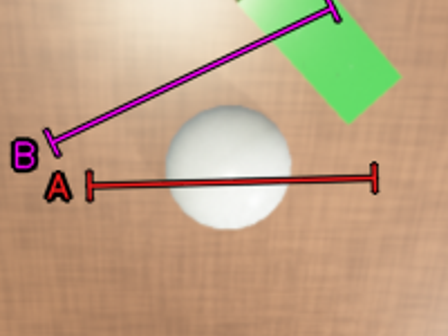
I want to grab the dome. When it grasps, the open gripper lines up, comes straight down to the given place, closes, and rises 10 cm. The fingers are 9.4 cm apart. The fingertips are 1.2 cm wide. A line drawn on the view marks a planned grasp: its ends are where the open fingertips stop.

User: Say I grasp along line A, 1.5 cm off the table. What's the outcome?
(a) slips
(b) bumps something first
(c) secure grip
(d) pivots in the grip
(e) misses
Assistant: a
